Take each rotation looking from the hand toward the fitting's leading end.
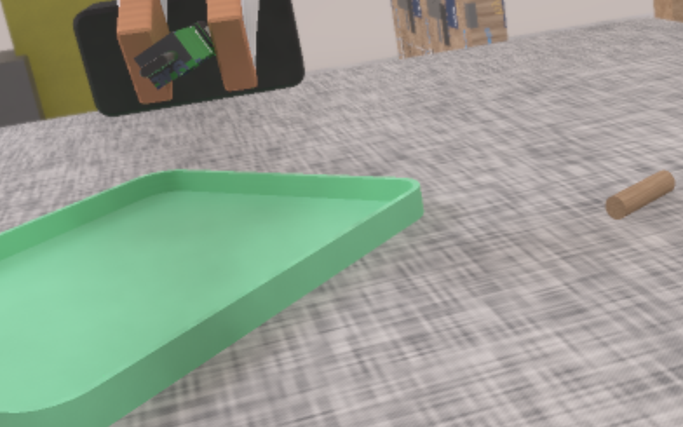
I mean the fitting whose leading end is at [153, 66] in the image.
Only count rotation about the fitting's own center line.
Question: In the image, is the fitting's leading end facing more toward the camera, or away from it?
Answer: toward
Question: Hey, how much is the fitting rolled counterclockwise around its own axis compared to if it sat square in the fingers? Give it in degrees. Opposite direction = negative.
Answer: -26
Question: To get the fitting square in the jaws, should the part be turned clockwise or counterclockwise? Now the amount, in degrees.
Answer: counterclockwise, 26°
